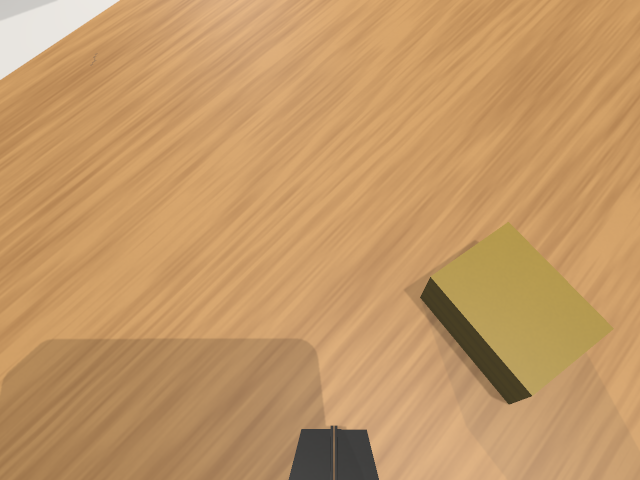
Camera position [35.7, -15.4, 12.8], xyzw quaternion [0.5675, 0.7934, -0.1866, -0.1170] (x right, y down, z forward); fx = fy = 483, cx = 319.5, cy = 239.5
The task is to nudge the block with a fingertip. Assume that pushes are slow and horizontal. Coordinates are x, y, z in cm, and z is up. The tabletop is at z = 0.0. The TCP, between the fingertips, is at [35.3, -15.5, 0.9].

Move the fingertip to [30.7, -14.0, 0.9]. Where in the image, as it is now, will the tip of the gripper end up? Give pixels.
[444, 288]

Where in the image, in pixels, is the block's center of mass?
[508, 311]

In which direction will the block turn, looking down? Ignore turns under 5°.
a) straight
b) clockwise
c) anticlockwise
b
